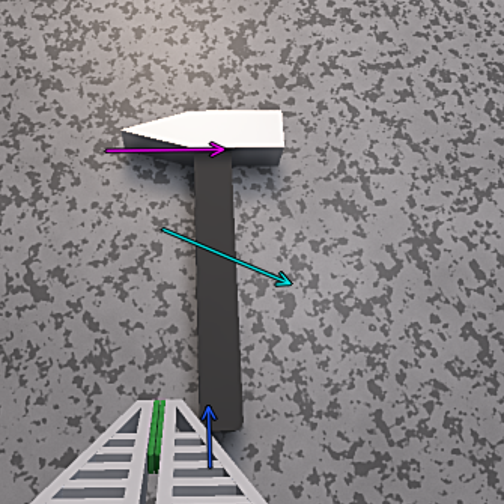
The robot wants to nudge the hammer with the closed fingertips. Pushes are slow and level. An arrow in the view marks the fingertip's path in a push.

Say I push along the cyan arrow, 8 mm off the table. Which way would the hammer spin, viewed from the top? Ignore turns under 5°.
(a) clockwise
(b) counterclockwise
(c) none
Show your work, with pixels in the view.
The push goes from (163, 229) to (289, 283).
In the view, it goes mostly right.
The center of mass is at (217, 152). Projected to the push's height, it's at (216, 156).
The push's line passes below the center of mass.
Pushing right, below the center of mass, turns it counterclockwise.
Answer: b
